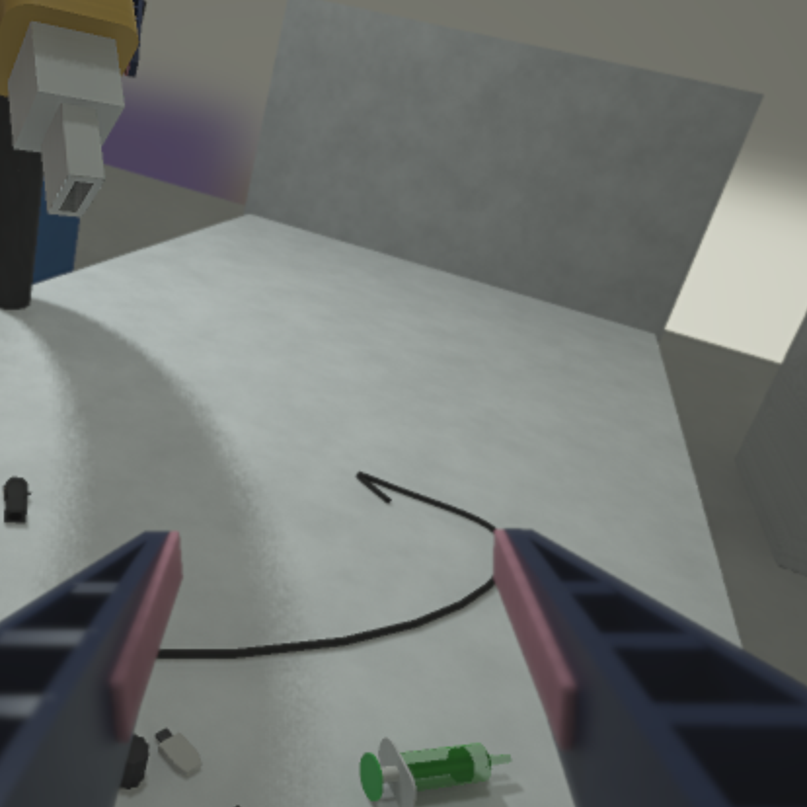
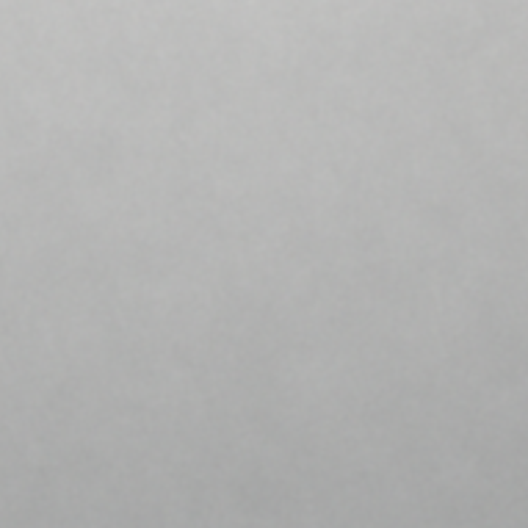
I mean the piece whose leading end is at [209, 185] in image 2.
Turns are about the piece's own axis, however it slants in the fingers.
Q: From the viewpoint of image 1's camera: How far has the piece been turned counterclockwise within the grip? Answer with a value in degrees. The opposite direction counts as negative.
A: -2

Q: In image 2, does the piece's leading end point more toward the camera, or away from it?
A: away

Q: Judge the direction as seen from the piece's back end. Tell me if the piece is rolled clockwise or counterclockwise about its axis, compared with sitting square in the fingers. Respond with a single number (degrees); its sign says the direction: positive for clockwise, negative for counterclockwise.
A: -2
